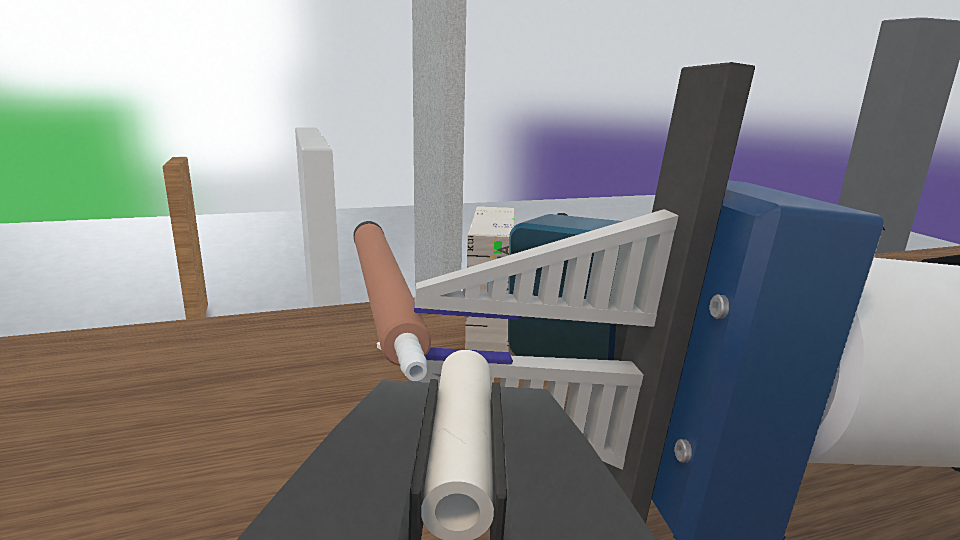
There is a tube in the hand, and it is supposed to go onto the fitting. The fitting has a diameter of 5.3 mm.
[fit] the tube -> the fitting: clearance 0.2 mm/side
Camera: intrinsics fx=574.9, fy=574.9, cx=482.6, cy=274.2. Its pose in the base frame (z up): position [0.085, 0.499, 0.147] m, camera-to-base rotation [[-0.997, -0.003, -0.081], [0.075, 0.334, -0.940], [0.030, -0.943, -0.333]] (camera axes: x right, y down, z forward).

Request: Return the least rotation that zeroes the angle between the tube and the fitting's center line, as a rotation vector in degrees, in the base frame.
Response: [0, -1, 15]
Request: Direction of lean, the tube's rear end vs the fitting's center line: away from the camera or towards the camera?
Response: Towards
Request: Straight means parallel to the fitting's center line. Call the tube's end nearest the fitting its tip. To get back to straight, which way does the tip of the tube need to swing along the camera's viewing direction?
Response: Toward the camera
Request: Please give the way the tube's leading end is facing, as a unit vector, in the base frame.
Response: [-0.07, -1.00, -0.04]
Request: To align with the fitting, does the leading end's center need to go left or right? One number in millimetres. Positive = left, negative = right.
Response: +9
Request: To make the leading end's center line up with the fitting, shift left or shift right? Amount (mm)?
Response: Left, 9 mm
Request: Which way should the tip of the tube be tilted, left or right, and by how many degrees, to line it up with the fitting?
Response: Left, 14 degrees
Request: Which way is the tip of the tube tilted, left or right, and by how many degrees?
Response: Right, 14 degrees
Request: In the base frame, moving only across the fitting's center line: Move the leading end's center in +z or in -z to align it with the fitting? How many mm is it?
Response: 0 mm
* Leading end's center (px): (465, 371)
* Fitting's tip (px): (416, 371)
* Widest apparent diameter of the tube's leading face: 48 px
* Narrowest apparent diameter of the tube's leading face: 43 px
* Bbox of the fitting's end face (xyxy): [405, 361, 426, 381]
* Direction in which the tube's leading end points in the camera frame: [0.00, -0.29, 0.96]
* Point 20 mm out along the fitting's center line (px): (435, 427)
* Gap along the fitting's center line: 2 mm
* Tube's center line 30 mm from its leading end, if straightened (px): (514, 464)
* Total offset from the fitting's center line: 9 mm
